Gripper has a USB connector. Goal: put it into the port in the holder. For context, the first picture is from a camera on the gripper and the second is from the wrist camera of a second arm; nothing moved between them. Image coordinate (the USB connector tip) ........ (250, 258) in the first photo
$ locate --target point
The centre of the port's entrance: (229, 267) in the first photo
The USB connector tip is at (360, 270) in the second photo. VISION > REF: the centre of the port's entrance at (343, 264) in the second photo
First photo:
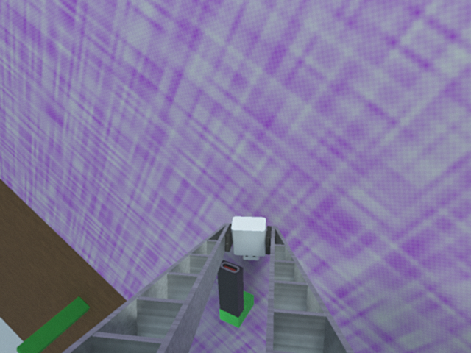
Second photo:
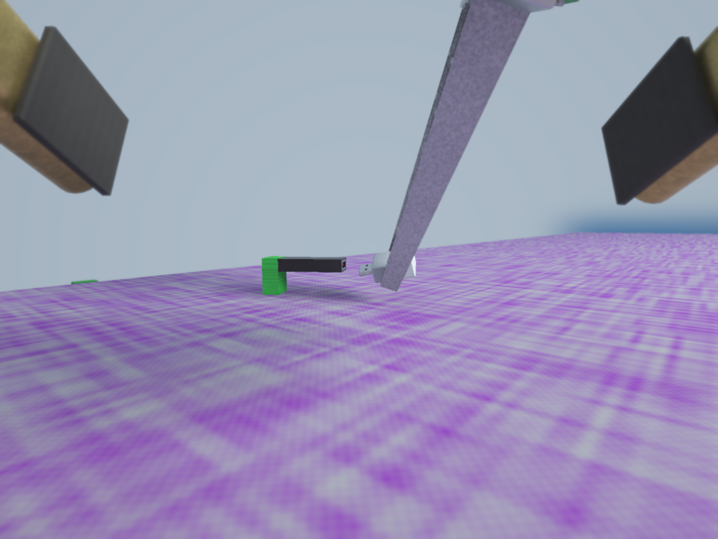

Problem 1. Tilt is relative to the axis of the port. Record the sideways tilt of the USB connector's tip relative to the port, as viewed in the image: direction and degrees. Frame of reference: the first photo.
Right, 3°

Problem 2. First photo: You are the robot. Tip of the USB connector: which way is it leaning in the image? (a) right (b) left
a

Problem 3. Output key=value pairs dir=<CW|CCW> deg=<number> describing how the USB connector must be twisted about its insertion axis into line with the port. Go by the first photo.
dir=CW deg=23

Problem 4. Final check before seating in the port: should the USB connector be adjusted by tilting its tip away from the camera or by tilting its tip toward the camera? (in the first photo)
It should be adjusted by tilting its tip 11° toward the camera.

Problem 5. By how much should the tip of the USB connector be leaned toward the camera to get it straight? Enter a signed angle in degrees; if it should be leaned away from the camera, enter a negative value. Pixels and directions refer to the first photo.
11°

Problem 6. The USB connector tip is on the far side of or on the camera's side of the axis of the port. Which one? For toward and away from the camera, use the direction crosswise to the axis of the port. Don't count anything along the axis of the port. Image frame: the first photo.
Camera's side

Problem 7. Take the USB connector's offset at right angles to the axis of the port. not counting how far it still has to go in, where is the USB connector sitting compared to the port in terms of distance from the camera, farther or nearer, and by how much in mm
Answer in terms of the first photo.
nearer, 4.6 mm
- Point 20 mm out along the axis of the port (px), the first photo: (228, 237)
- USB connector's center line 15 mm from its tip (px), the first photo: (249, 238)
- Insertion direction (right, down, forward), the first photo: [0.03, 0.87, 0.48]
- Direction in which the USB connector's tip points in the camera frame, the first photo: [0.07, 0.77, 0.64]
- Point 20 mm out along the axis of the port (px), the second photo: (383, 265)
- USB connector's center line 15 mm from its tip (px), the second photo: (391, 265)
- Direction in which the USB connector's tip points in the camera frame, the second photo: [-0.96, 0.17, 0.24]
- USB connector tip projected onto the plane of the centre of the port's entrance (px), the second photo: (338, 270)
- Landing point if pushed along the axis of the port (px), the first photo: (251, 273)

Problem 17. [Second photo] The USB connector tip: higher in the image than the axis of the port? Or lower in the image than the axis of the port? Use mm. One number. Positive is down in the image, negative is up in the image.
2.9

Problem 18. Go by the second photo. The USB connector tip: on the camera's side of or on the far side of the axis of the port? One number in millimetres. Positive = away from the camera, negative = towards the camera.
-11.4

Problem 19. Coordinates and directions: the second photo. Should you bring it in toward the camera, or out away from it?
Out away from it
